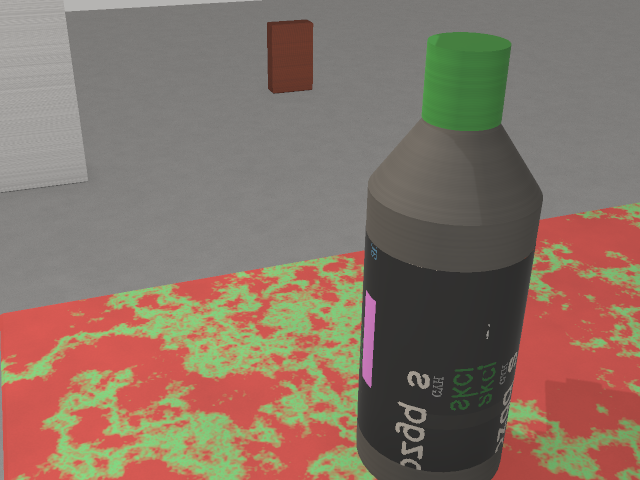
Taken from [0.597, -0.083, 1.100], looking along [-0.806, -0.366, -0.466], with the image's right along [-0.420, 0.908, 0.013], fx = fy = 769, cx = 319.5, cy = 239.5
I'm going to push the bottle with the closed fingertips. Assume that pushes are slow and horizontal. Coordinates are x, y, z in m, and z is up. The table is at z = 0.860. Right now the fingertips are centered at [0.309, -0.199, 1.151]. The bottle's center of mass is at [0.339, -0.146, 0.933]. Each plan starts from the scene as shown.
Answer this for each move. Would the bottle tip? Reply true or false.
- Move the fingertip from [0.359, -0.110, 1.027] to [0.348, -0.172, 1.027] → true
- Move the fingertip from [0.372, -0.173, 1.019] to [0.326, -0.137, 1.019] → true
